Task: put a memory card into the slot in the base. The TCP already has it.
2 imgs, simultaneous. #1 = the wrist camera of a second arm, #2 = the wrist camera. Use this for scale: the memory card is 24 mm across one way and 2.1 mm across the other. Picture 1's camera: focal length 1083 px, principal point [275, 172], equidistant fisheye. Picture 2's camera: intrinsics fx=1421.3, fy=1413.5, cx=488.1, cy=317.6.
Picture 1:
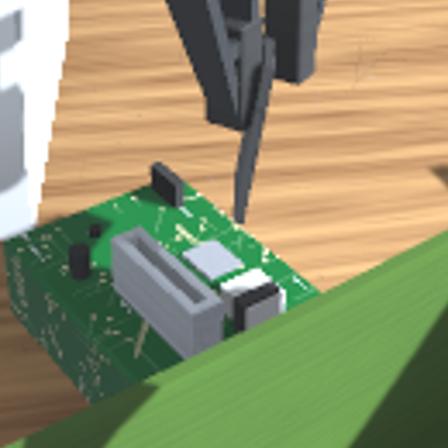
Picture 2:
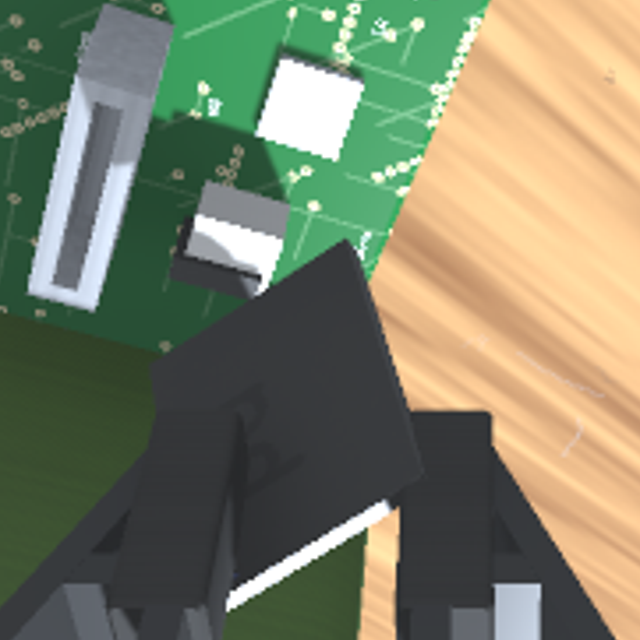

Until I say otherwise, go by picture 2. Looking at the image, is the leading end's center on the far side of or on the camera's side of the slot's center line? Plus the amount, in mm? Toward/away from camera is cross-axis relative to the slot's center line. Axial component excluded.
0.0 mm

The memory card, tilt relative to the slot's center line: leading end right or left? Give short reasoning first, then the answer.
Leading end at [251, 306]
30 mm back along its center line: [304, 535]
If it were straight, that would be at [207, 542]
The difference has a component of 91.5 px right
At about 11.95 px/mm, that's 91.5 / 11.95 = 7.7 mm
Its tail end leans asin(7.7 / 30) = 15° that way, so its leading end points left
Answer: left

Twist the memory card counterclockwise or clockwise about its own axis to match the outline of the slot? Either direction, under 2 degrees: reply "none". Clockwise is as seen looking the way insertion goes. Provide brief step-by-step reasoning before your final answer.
Across its leading end, its midline runs from [155, 369] to [351, 242]
Matched to the slot, that would run from [222, 393] to [284, 211]
So it's rolled about 39° clockwise
Answer: counterclockwise

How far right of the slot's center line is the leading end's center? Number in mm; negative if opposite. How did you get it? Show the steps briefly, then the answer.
Leading end at [251, 306], slot at [85, 201]
Gap along the axis ≈ 9.2 mm
Pushed straight in, it lands at [262, 249]
Its miss has a component of 183.4 px right
Scale that way ≈ 10.0 px/mm
Offset = 183.4 / 10.0 = 18.3 mm
Answer: 18.3

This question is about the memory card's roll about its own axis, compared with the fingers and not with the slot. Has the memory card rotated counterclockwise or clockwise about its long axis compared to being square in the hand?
counterclockwise
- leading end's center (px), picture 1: [238, 199]
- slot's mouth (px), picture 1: [165, 268]
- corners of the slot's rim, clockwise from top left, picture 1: [125, 239], [137, 235], [207, 299], [195, 304]
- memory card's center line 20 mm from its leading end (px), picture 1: [257, 106]
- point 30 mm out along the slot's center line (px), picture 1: [163, 141]
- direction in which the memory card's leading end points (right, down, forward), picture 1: [-0.19, 0.92, 0.35]
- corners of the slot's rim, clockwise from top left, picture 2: [94, 101], [123, 110], [77, 291], [51, 284]
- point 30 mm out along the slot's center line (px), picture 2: [11, 412]
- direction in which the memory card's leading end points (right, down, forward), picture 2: [-0.27, -0.65, 0.71]
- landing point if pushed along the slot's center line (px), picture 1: [237, 235]

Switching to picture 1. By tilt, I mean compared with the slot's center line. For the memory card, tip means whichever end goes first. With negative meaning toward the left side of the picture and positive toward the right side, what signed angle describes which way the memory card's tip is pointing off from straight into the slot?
-9°

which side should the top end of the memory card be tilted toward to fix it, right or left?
left

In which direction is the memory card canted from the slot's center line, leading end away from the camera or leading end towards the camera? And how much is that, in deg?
13 degrees towards

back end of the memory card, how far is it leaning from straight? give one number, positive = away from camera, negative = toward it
+13°
